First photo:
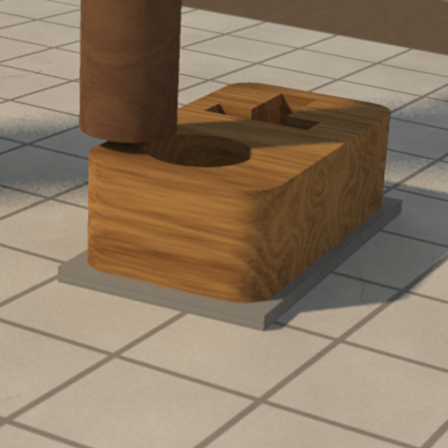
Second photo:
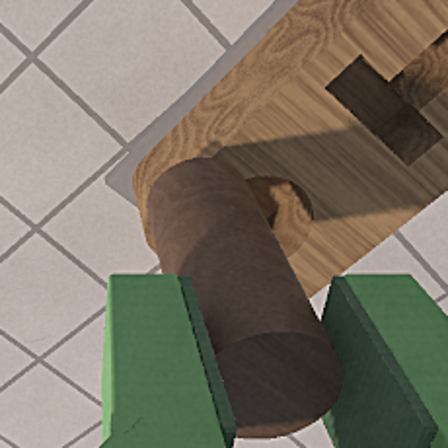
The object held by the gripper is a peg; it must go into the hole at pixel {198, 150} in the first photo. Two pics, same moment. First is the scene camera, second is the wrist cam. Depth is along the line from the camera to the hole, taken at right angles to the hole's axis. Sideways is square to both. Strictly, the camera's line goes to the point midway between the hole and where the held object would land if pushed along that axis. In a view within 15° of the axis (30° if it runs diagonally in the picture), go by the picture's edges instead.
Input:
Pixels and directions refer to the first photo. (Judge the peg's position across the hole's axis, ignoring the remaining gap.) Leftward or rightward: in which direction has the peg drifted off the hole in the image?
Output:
Leftward
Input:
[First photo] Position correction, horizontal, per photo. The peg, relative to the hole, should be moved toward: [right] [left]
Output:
Right
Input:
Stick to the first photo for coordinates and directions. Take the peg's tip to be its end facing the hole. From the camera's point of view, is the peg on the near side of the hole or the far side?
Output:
The far side.
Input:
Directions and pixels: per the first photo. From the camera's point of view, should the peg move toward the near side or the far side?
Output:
Toward the near side.
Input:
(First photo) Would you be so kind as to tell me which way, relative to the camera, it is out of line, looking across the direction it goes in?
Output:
Away from the camera
